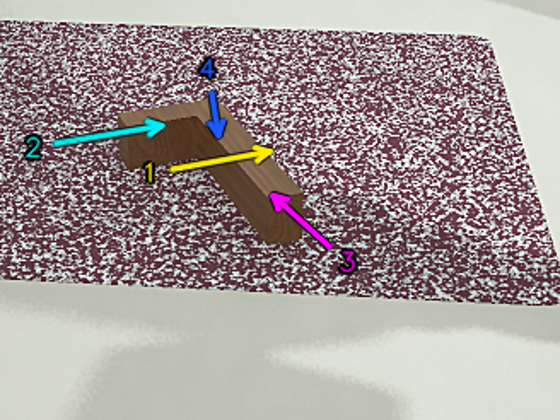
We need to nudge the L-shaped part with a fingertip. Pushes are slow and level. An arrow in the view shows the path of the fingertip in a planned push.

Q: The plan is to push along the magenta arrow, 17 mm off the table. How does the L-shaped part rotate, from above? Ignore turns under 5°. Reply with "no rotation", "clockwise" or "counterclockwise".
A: no rotation
